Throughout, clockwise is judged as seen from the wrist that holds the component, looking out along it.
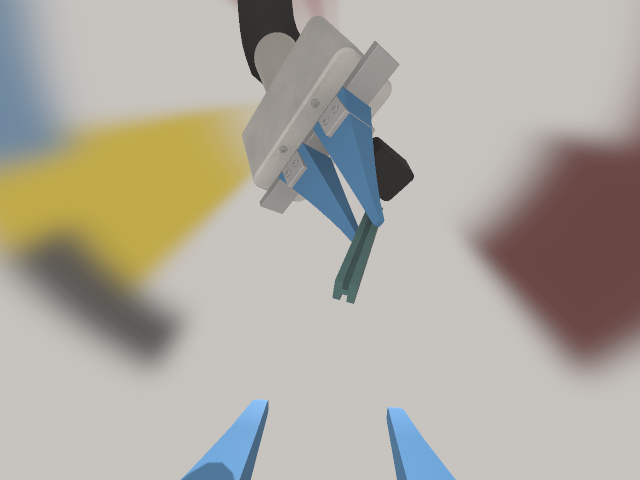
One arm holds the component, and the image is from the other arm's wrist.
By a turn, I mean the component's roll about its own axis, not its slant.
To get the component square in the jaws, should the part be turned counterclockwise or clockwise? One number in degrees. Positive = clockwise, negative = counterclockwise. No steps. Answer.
-31
